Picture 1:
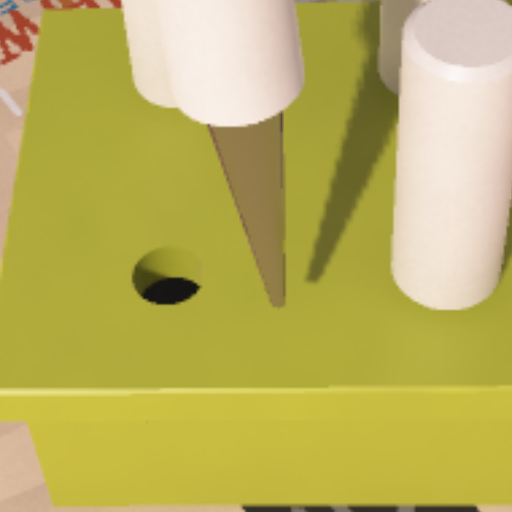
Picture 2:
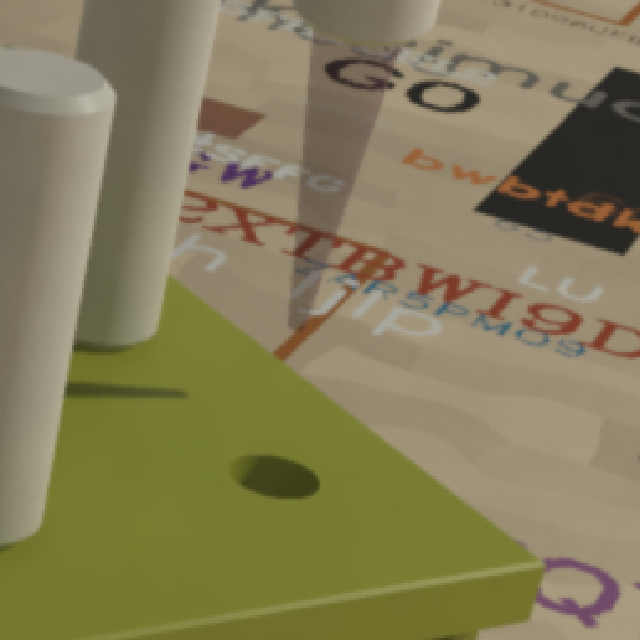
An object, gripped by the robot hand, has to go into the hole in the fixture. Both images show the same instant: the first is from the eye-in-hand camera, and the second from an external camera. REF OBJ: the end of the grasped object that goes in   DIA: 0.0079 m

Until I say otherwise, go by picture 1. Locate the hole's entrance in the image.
(168, 275)

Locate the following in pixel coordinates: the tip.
(278, 302)

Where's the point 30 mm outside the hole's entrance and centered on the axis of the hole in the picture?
(141, 94)

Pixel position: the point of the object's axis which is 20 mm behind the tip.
(253, 166)

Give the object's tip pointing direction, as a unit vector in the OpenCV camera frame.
[0.15, 0.73, 0.67]

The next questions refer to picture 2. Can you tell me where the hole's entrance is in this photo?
(274, 476)

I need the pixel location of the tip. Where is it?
(296, 327)

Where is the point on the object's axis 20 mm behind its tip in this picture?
(338, 126)

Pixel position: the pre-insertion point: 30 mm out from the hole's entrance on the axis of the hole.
(350, 151)

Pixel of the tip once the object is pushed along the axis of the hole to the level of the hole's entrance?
(278, 402)

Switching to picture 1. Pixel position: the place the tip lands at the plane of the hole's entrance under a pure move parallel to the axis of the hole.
(280, 342)

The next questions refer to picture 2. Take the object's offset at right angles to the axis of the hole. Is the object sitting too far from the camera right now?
Yes

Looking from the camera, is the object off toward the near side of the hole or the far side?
Far side

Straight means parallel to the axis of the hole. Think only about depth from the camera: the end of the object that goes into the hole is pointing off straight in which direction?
Away from the camera

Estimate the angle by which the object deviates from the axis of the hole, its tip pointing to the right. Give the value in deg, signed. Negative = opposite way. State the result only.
+1.0

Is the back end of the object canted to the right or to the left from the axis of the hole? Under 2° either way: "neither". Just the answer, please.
neither
